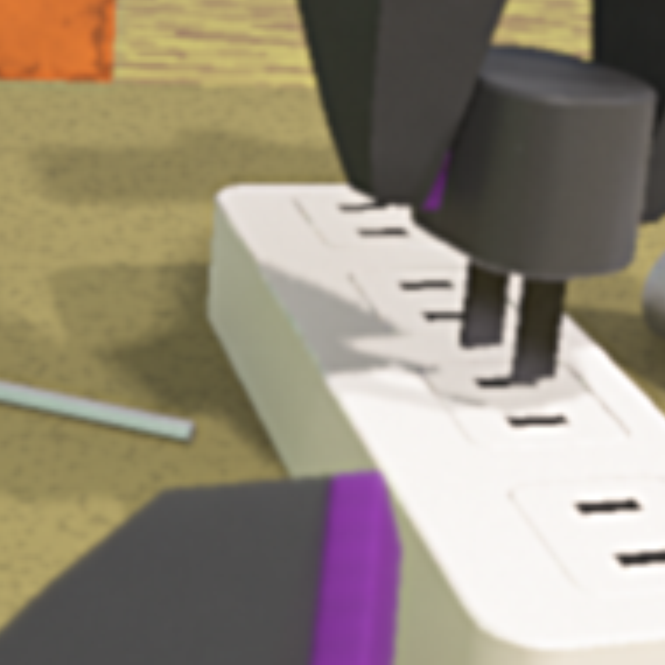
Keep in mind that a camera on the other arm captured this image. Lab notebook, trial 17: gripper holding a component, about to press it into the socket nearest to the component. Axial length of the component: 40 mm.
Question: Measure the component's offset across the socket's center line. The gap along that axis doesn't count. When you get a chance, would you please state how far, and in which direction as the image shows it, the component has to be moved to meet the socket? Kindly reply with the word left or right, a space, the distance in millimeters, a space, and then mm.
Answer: right 2.6 mm
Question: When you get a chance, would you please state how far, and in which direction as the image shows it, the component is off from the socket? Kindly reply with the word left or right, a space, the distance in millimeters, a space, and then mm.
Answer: left 2.6 mm
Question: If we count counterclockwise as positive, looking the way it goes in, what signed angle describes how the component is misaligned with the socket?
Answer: 13°
